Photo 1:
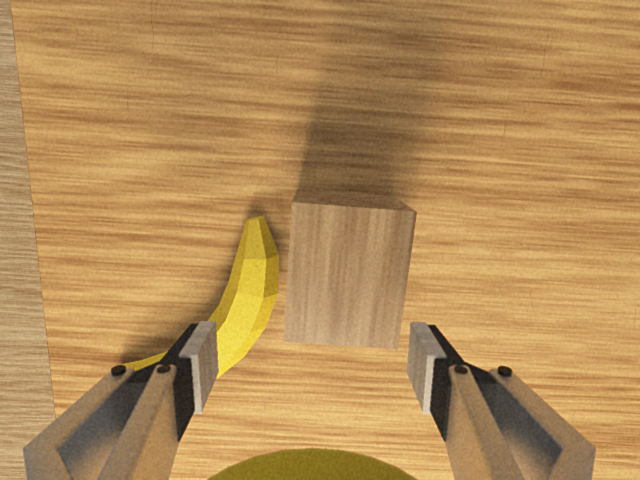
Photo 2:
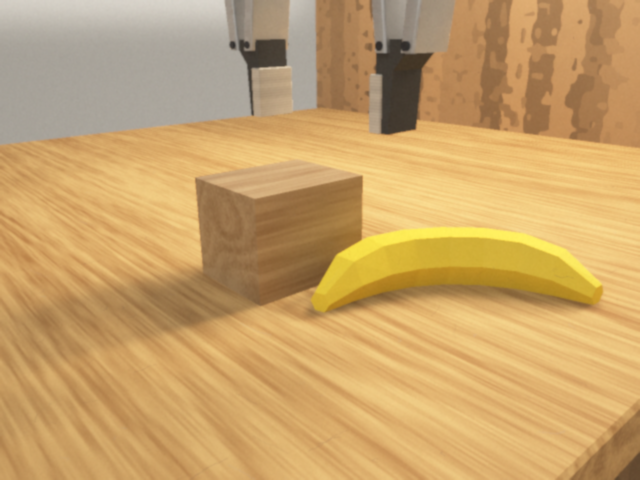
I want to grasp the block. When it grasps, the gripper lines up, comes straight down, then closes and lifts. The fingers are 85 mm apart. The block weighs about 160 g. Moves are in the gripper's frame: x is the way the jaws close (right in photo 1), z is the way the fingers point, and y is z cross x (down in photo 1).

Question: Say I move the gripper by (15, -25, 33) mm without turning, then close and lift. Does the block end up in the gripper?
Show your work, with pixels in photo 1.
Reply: Open fingertips: (260, 270) and (425, 271)
Their height above the table: 56 mm
Way in: clear.
The fingers overlap it by 3 mm from their tips.
Width at the pads: 62 mm
Once gripped, the pads press on it head-on.
Weight: about 160 g
Center of mass: (343, 262), 3 mm horizontally from the middle of where it's gripped
The pads can hold that.
Answer: Yes.
